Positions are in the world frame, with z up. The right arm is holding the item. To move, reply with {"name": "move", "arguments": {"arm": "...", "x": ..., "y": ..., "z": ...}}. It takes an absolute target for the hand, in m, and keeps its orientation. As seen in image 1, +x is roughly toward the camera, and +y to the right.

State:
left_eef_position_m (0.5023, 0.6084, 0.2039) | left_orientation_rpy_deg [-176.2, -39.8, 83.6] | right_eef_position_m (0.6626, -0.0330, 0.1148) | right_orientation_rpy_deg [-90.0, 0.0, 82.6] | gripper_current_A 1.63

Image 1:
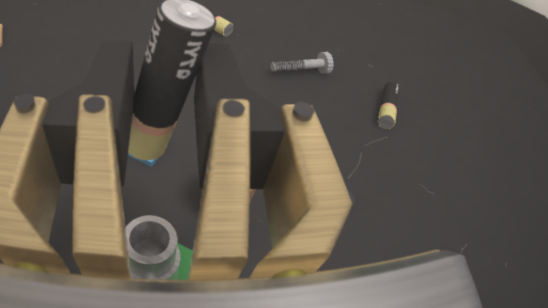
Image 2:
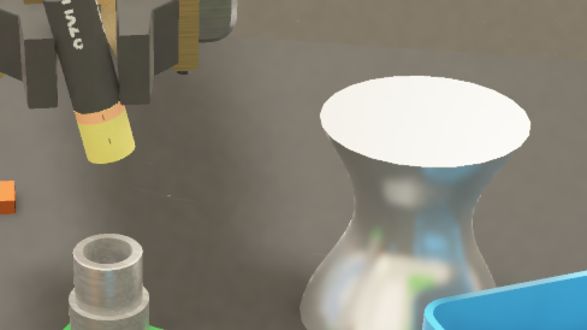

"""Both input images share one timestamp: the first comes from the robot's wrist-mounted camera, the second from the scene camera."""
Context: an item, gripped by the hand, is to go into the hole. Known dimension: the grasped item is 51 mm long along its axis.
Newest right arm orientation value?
[-90.0, 0.0, 82.6]

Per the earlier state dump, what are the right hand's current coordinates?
(0.6626, -0.0330, 0.1148)
